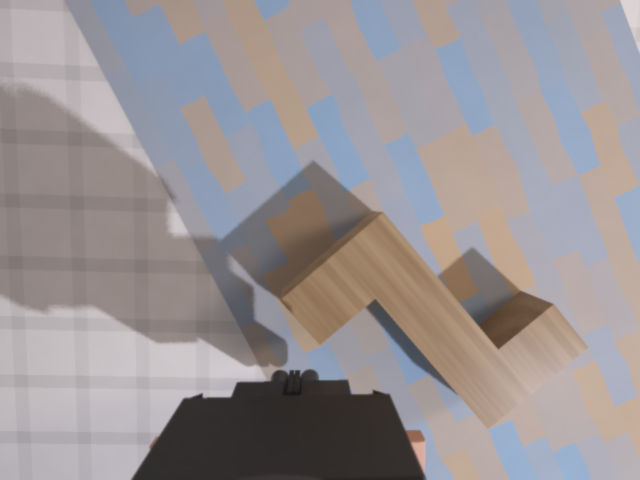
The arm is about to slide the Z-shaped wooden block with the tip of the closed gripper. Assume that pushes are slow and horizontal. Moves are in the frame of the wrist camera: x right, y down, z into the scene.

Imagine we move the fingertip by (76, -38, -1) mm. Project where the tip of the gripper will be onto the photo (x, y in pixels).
(461, 304)

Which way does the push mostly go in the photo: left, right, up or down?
right

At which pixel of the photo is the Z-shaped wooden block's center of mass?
(428, 315)

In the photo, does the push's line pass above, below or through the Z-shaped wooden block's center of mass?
Through it

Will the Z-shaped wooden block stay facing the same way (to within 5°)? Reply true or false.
true
